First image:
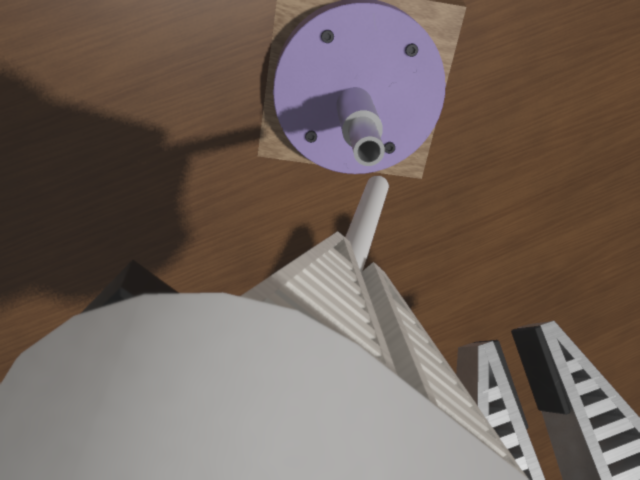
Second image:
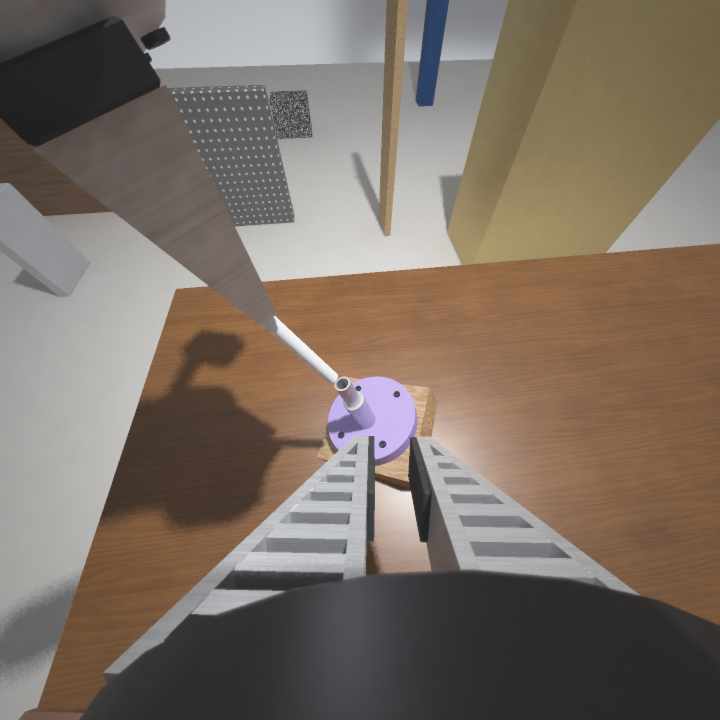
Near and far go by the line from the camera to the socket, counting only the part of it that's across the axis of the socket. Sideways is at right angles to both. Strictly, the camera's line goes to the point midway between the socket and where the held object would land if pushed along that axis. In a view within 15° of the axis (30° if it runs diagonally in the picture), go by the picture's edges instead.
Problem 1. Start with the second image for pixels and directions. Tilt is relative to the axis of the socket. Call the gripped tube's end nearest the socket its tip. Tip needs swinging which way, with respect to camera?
Away from the camera.
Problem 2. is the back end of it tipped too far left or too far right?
left
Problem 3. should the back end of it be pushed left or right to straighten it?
right
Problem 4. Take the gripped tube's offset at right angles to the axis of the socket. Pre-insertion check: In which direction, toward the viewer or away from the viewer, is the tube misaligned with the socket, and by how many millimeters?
Toward the viewer, 4.7 mm
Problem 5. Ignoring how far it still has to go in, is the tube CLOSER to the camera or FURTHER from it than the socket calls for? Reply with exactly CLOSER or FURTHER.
CLOSER
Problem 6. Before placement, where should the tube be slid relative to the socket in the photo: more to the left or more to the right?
It should be slid more to the right.
